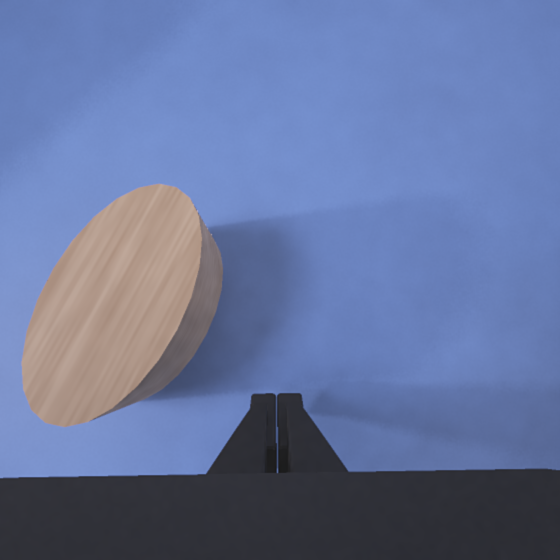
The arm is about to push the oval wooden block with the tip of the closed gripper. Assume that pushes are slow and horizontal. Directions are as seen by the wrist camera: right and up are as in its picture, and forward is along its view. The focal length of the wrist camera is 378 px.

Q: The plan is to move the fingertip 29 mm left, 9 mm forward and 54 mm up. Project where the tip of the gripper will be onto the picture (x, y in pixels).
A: [192, 239]

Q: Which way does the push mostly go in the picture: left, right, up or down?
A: up

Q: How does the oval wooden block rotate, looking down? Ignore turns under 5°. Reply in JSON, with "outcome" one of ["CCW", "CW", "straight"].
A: {"outcome": "CCW"}

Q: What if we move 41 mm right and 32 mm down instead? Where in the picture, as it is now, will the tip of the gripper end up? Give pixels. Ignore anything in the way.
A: [405, 506]

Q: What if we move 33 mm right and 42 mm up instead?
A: [380, 275]

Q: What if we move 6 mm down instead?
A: [276, 425]
